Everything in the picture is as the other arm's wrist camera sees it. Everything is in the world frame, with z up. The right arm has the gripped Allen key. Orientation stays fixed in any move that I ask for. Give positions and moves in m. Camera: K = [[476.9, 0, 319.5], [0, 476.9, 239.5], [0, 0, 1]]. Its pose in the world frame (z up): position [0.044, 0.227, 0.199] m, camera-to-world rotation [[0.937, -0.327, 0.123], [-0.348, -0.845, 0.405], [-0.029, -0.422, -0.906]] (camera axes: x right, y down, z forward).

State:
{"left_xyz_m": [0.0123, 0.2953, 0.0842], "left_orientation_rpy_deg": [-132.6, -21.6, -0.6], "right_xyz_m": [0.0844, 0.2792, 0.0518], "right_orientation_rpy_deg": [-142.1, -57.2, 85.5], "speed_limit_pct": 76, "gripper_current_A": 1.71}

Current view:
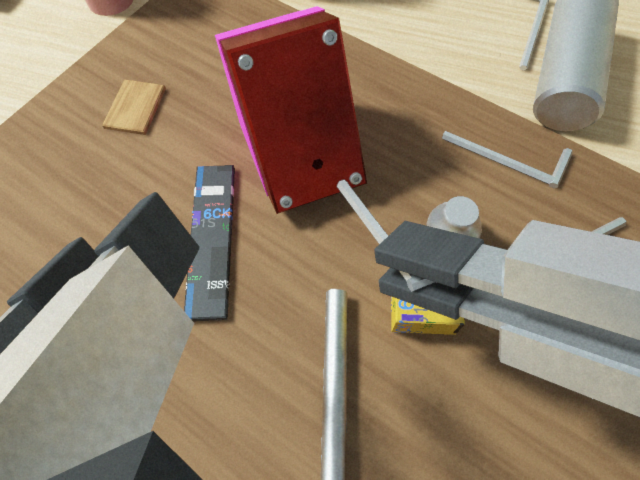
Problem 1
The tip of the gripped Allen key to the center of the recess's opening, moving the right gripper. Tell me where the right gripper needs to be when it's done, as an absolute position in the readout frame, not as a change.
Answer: [0.0812, 0.2991, 0.0401]
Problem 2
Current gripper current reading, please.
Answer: 1.71 A
